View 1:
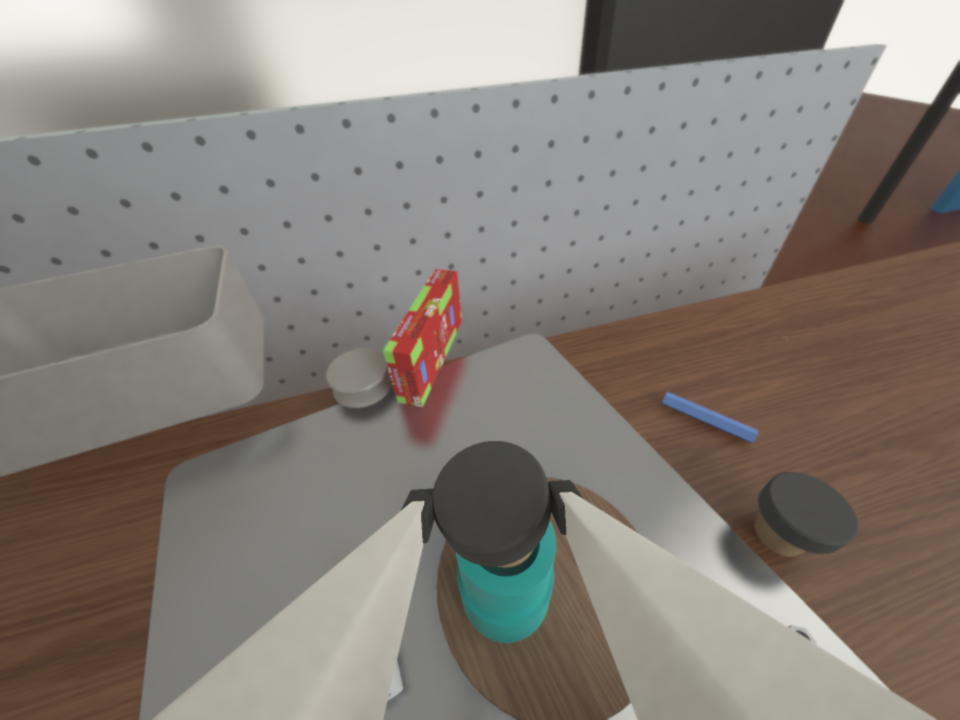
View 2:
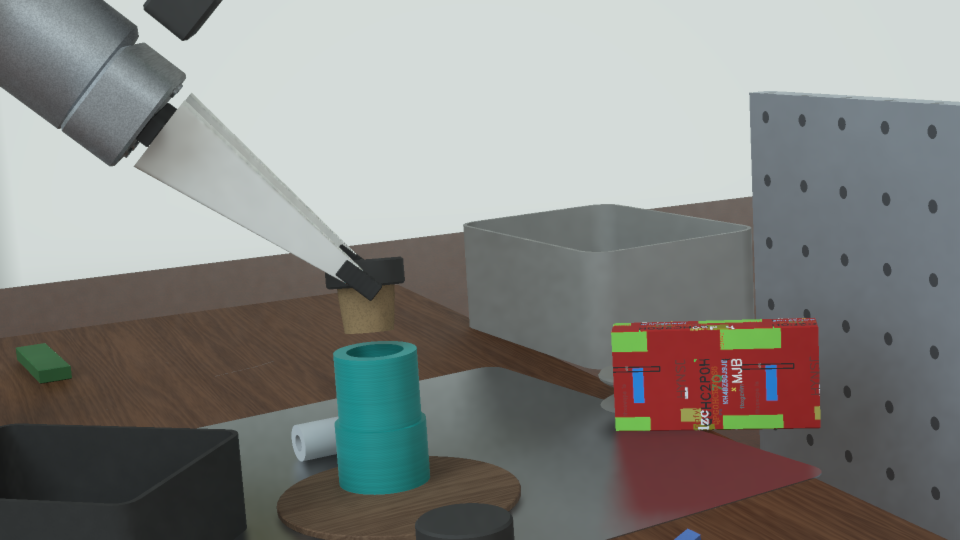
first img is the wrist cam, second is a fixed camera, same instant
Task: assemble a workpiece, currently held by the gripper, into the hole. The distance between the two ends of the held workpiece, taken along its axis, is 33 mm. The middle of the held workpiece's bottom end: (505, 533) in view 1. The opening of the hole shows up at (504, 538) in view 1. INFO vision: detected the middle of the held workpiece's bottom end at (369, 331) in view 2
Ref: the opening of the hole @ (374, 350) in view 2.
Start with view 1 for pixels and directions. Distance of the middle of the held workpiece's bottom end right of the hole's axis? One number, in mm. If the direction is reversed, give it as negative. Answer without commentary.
0.2

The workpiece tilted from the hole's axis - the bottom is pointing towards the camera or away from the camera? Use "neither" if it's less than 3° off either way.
neither

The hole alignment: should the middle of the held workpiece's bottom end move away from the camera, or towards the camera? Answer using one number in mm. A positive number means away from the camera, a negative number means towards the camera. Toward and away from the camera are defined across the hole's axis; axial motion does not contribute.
1.8
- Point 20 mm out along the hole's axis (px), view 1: (504, 514)
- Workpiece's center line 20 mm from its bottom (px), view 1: (495, 508)
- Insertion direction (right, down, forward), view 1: [0.05, 0.73, 0.69]
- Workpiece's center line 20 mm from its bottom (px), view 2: (365, 287)
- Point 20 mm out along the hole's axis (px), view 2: (371, 307)
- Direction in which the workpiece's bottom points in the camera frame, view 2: [0.08, 1.00, 0.01]
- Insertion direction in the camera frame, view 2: [0.06, 0.98, 0.17]
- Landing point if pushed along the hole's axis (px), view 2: (370, 351)
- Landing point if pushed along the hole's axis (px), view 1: (505, 543)

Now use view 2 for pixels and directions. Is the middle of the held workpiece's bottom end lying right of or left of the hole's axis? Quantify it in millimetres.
1.8 mm left

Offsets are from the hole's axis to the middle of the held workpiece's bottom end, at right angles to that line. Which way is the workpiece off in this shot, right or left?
It's off to the left.

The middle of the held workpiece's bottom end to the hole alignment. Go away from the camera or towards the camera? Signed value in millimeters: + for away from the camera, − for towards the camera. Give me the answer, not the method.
0.2
